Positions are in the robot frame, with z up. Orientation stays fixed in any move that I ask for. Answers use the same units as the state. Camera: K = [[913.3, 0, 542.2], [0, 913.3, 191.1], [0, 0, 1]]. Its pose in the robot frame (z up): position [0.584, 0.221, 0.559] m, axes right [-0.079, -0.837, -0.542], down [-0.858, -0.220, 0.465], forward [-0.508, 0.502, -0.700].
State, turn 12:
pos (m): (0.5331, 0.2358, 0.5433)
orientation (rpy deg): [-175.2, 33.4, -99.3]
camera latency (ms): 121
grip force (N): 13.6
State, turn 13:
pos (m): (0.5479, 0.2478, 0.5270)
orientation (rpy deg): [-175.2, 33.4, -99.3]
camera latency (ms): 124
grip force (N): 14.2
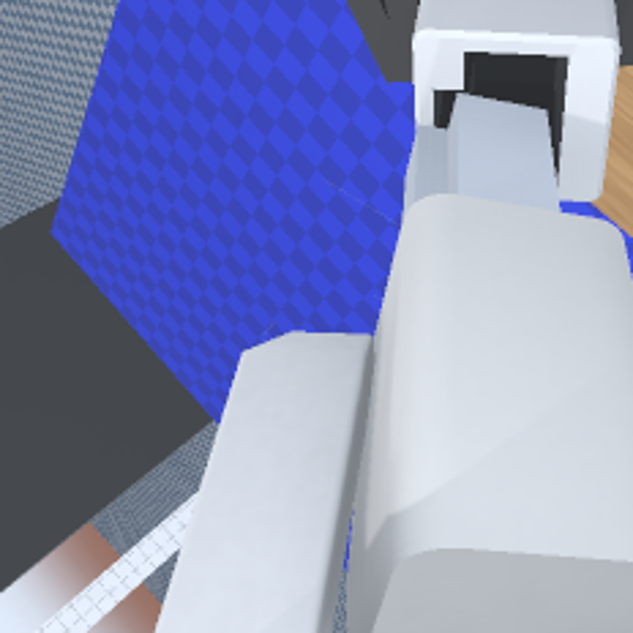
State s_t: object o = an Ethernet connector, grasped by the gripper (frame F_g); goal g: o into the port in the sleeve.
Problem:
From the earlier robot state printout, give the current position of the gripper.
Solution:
(0.5479, 0.2478, 0.5270)
